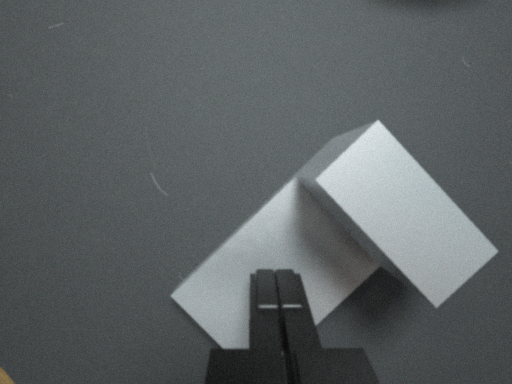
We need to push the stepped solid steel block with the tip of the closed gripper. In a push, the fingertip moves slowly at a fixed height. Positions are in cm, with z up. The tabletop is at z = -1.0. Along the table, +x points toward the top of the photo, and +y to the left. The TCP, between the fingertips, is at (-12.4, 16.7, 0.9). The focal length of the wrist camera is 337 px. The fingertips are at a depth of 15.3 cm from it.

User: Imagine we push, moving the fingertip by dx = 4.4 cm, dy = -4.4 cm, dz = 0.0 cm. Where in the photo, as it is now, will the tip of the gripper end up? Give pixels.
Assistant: (373, 191)

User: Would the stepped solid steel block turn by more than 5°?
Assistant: No
